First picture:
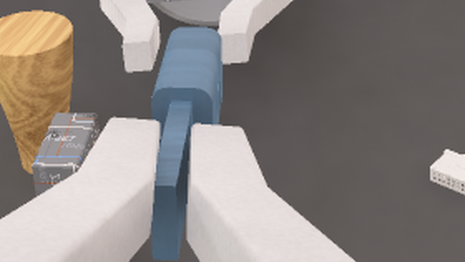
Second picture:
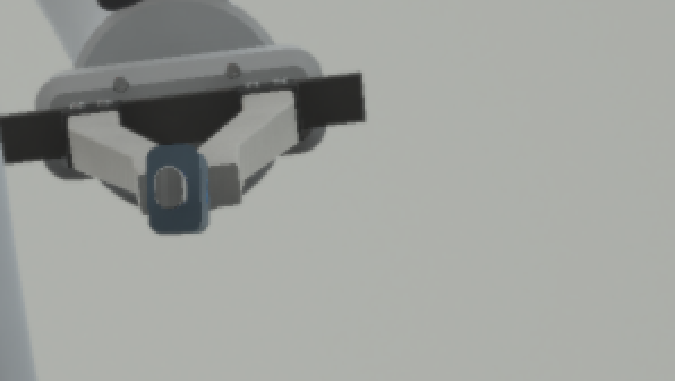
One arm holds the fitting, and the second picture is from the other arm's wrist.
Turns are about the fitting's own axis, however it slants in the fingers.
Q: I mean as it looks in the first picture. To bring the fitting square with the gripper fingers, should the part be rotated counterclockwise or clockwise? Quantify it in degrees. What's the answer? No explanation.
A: 5 degrees clockwise

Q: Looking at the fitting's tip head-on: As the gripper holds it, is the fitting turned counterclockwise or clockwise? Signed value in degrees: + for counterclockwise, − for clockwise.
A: -5

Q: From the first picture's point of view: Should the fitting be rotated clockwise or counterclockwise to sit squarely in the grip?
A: clockwise
